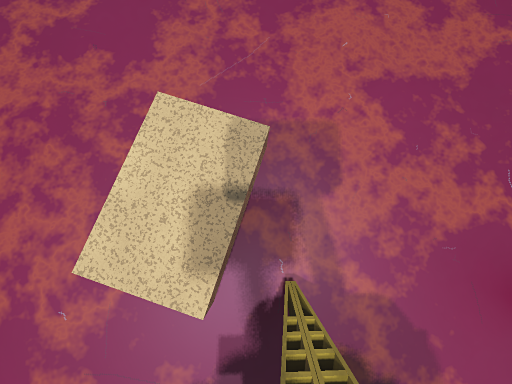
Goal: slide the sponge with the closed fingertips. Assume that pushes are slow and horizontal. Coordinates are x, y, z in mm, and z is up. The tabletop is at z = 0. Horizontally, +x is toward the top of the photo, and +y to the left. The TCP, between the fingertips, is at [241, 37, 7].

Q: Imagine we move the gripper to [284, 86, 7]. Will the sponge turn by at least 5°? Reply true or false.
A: false
